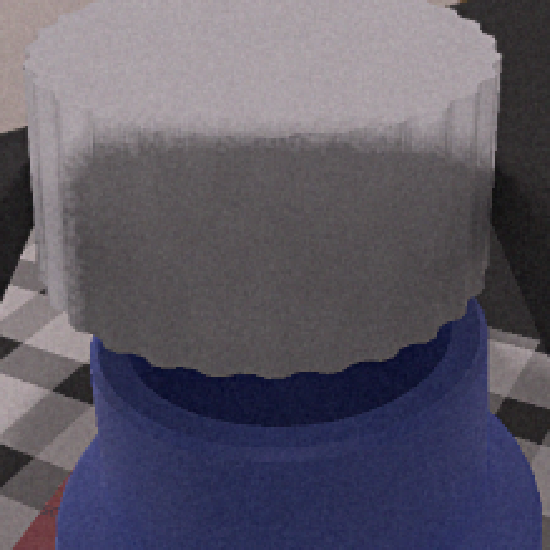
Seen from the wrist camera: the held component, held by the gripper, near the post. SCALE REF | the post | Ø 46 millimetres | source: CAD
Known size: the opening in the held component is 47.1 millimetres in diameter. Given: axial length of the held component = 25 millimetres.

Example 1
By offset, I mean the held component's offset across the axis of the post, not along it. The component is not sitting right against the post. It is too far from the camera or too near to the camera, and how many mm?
Too far from the camera, by 5.4 mm.

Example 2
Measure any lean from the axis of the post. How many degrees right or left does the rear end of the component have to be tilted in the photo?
3.0° left.

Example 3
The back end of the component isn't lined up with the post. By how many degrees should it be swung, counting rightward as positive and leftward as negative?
-3.0°

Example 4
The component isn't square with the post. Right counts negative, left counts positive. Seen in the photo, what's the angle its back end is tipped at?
-3.0°

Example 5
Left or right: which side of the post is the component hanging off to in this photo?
left
